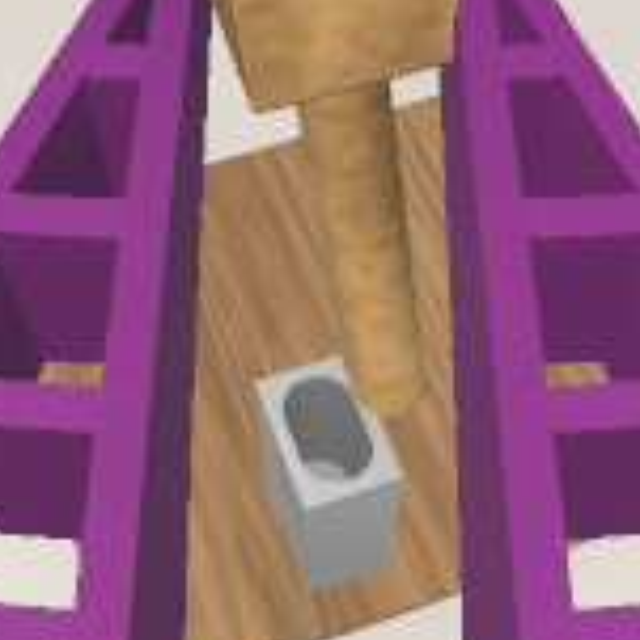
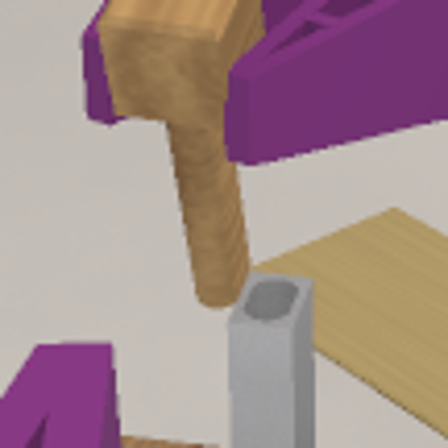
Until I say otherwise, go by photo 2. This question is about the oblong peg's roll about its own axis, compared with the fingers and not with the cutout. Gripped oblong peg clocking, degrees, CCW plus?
+15°

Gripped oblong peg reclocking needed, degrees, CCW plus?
-15°

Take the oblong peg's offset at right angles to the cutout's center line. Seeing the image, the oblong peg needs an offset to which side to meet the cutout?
The right

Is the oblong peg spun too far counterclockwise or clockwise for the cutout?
Clockwise

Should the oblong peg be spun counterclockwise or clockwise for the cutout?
Counterclockwise

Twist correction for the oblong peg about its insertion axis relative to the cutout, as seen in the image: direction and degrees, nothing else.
counterclockwise 4°

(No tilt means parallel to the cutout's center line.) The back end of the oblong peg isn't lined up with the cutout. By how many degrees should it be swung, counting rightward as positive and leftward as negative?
+4°

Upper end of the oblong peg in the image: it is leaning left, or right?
left

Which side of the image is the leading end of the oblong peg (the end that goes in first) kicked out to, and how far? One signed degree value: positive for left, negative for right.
-4°

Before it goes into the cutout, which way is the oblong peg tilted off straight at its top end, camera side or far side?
Camera side
